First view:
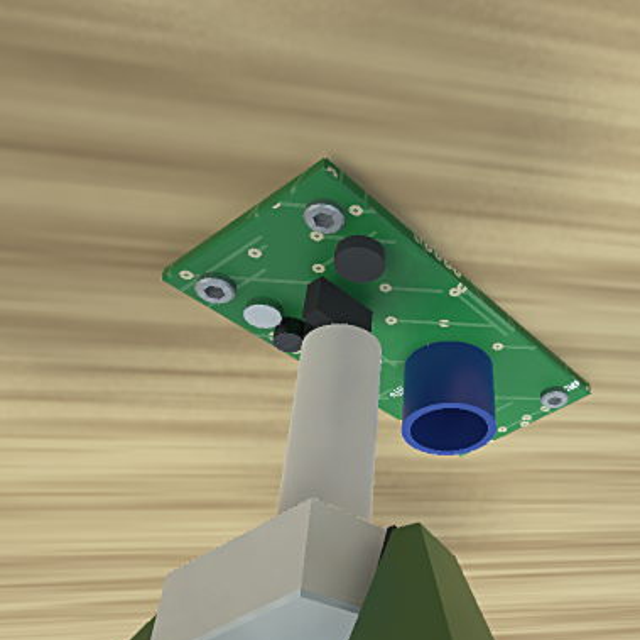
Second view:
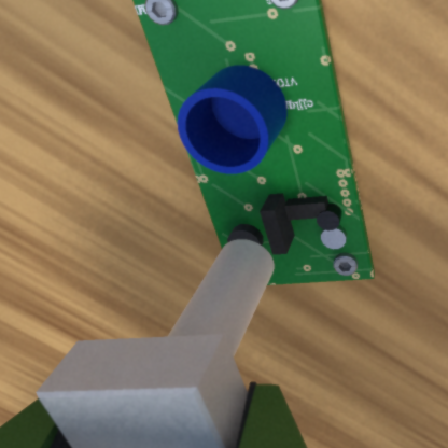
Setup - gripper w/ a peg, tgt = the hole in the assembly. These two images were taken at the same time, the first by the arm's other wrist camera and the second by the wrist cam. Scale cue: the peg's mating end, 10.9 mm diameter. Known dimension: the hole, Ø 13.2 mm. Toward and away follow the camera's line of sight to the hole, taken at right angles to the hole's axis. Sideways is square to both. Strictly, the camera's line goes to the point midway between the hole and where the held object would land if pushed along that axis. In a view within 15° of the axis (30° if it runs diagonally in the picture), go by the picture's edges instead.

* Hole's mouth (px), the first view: (449, 430)
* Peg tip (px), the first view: (342, 346)
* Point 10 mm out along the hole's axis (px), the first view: (449, 481)
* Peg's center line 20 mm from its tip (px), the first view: (330, 466)
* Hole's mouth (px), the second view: (222, 133)
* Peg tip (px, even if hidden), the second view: (247, 260)
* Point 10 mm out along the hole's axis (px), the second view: (201, 157)
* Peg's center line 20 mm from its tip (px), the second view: (210, 330)
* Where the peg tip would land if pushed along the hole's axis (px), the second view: (248, 260)
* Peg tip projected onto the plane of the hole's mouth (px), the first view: (342, 345)

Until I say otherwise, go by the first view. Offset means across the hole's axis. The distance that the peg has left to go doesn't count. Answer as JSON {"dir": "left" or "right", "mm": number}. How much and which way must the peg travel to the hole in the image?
{"dir": "right", "mm": 17}

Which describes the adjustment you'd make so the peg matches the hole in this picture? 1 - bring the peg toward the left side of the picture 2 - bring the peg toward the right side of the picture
2

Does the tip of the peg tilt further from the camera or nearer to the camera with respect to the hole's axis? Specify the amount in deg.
0°

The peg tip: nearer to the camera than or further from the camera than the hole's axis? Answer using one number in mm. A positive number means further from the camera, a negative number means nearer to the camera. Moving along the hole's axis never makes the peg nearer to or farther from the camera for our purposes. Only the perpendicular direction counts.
-21
